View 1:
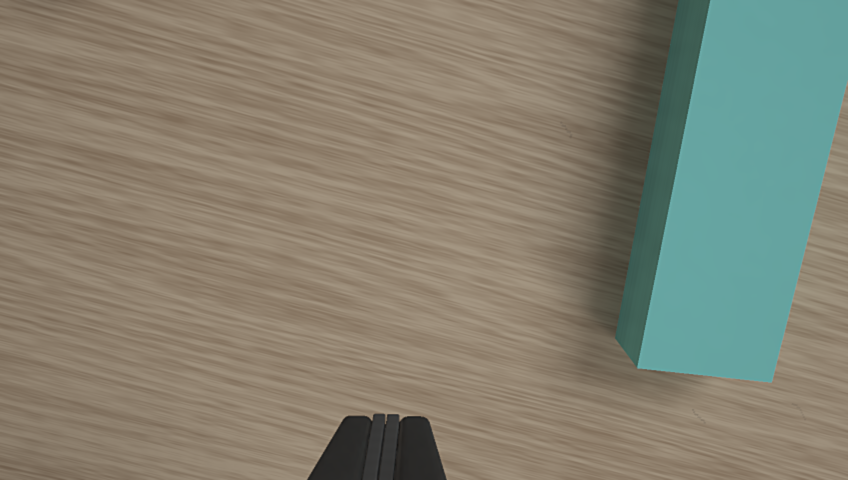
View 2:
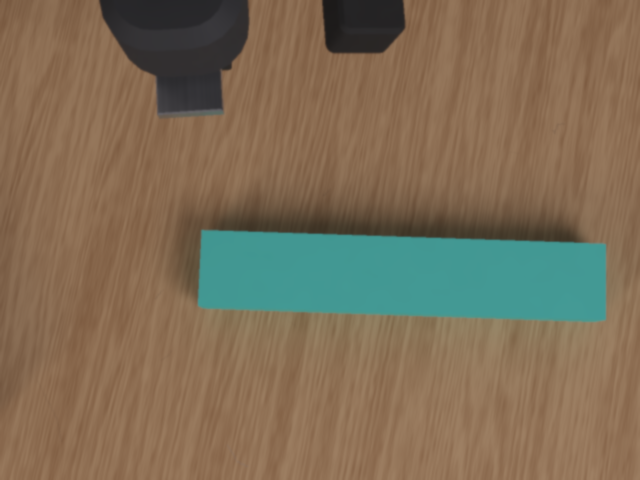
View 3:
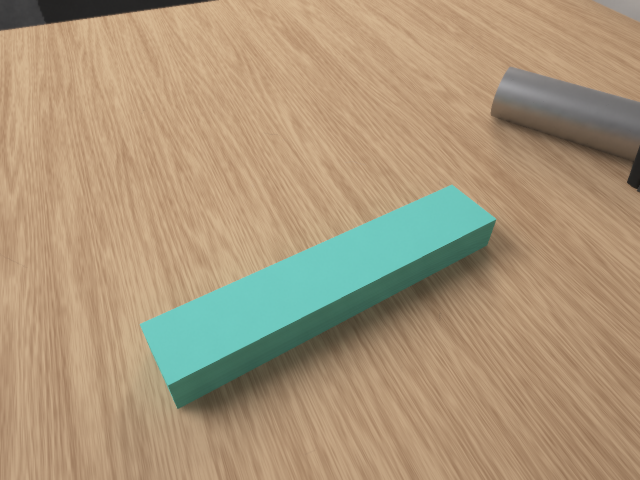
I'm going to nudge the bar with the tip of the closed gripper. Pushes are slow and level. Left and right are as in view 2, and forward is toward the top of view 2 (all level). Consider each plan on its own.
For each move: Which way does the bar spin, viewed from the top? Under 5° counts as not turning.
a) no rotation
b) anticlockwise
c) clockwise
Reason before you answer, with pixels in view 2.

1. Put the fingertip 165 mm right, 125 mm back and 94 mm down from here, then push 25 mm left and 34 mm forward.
Center of mass: (400, 276)
Path: (553, 347) to (502, 281)
Looking along the push, its line passes 42 mm right of the center of mass.
Pushing on the right turns it counterclockwise.
Answer: b

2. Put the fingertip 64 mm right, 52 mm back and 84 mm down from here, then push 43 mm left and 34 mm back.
Center of mass: (400, 276)
Path: (357, 204) to (272, 270)
Looking along the push, its line passes 43 mm right of the center of mass.
Pushing on the right turns it counterclockwise.
Answer: b

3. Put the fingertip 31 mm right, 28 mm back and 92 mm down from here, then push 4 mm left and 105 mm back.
Center of mass: (400, 276)
Path: (292, 162) to (284, 362)
Looking along the push, its line passes 58 mm right of the center of mass.
Pushing on the right turns it counterclockwise.
Answer: b

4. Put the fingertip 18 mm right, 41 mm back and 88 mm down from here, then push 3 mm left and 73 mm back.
Center of mass: (400, 276)
Path: (268, 185) to (262, 326)
Looking along the push, its line passes 70 mm right of the center of mass.
Pushing on the right turns it counterclockwise.
Answer: b

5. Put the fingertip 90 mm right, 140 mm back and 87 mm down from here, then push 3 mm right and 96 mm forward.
Center of mass: (400, 276)
Path: (407, 376) to (411, 189)
Looking along the push, its line passes 5 mm right of the center of mass.
Pushing on the right turns it counterclockwise.
Answer: b

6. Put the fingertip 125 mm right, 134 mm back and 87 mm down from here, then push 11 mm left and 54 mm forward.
Center of mass: (400, 276)
Path: (476, 365) to (453, 258)
Looking along the push, its line passes 28 mm right of the center of mass.
Pushing on the right turns it counterclockwise.
Answer: b
